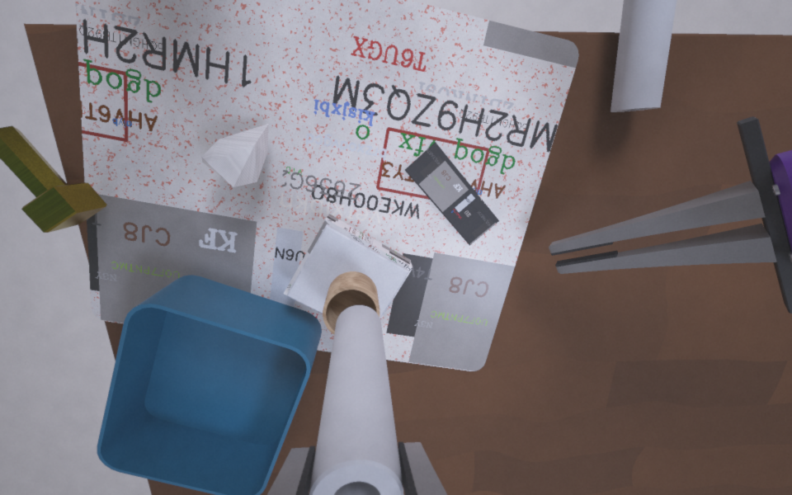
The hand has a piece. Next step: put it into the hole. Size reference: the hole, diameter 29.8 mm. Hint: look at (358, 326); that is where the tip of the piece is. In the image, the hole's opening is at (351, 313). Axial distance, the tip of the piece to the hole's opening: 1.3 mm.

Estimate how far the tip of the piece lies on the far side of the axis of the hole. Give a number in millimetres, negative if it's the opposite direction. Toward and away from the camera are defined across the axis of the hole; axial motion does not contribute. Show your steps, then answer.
Tip at (358, 326), hole at (351, 313)
Gap along the axis ≈ 1.3 mm
Pushed straight in, it lands at (358, 325)
Its miss has a component of 11.7 px away from the camera
Scale that way ≈ 1.58 px/mm
Offset = 11.7 / 1.58 = 7.4 mm
=> 7.4

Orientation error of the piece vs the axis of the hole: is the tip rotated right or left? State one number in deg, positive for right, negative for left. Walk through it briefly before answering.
Tip at (358, 326)
50 mm back along its center line: (358, 376)
If it were straight, that would be at (358, 374)
The difference has a component of 0.1 px right
At about 2.23 px/mm, that's 0.1 / 2.23 = 0.0 mm
Its rear end leans asin(0.0 / 50) = 0° that way
=> 0
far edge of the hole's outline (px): (350, 336)
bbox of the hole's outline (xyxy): [326, 289, 376, 336]
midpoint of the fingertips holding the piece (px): (357, 453)
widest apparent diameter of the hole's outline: 51 px
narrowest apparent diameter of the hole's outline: 47 px
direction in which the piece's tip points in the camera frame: [-0.10, -0.22, 0.97]
